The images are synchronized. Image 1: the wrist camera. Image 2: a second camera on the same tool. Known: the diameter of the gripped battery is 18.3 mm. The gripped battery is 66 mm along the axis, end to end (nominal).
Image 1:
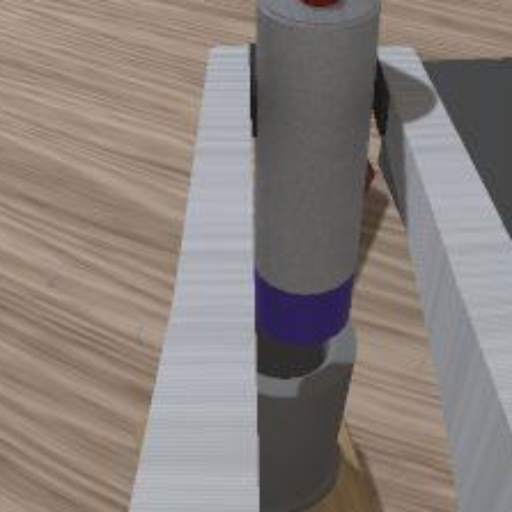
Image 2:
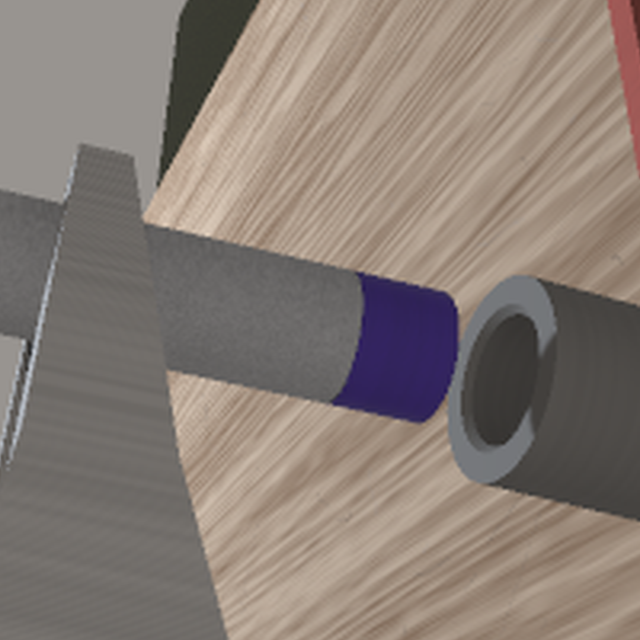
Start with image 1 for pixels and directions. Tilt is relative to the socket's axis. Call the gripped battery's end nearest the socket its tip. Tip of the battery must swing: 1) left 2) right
1

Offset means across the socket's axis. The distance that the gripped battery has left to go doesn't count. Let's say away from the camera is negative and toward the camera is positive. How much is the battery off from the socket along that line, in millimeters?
+2.6 mm

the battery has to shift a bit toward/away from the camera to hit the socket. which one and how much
away, 2.6 mm

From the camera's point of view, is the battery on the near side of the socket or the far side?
The near side.

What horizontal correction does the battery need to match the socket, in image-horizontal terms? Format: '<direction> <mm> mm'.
left 2.8 mm
